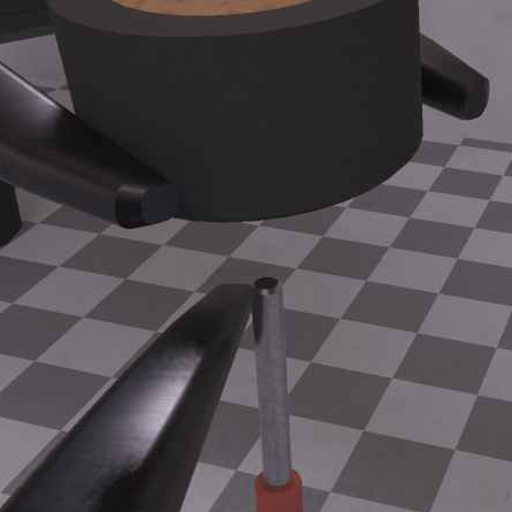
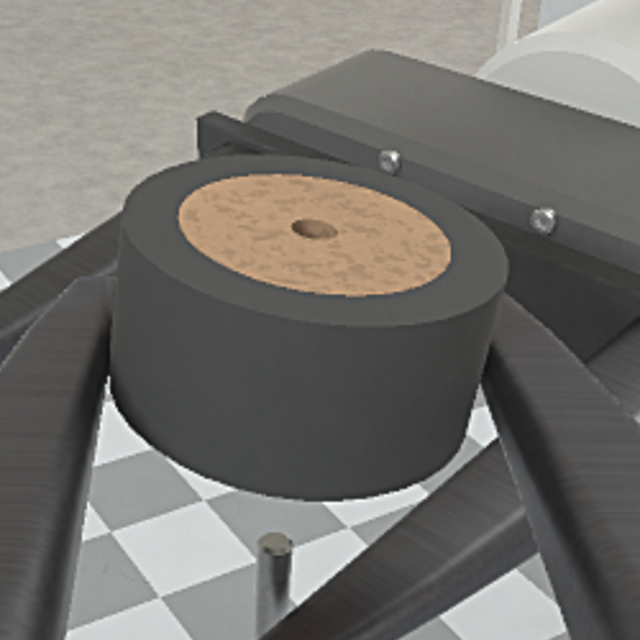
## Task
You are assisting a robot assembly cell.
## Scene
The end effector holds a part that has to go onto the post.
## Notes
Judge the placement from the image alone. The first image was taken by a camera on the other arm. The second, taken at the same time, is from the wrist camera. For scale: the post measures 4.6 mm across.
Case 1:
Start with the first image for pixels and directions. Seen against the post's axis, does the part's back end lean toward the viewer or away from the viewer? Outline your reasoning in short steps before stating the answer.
Bottom at [259, 141]
10 mm back along its center line: [248, 67]
If it were straight, that would be at [254, 65]
The difference has a component of 1.4 px toward the viewer
At about 2.56 px/mm, that's 1.4 / 2.56 = 0.5 mm
Its back end leans asin(0.5 / 10) = 3° that way, so its bottom points away from the viewer
Final answer: toward
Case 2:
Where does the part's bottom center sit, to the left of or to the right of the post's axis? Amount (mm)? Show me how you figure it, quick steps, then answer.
Bottom at [259, 141], post at [266, 283]
Gap along the axis ≈ 21.8 mm
Pushed straight on, it lands at [267, 286]
Its miss has a component of 0.9 px to the right
Scale that way ≈ 7.12 px/mm
Offset = 0.9 / 7.12 = 0.1 mm
Final answer: 0.1 mm right
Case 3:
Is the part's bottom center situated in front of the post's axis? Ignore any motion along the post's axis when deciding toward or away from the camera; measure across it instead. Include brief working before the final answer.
The first image: bottom at [259, 141], post at [266, 283]
The second image: bottom at [286, 393], post at [275, 540]
Let g be the gap along the axis, d the offset away from the first image's camera, and s the offset to the right in the first image
s ≈ 0.1 mm
In the first image it looks 18.4 mm out along the axis: 0.87 g + 0.5 d = 18.4
In the second image it looks 17.4 mm out along the axis: 0.77 g - 0.55 d + 0.32 s = 17.4
Solving: g = 21.8 mm, d = -1.1 mm
Final answer: yes
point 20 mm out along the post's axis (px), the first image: [258, 151]
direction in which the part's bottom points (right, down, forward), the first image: [0.03, 0.81, 0.58]
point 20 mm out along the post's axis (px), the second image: [282, 409]
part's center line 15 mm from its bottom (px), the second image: [305, 283]
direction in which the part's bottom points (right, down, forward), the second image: [-0.11, 0.87, 0.48]
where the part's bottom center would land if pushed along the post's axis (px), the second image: [278, 536]
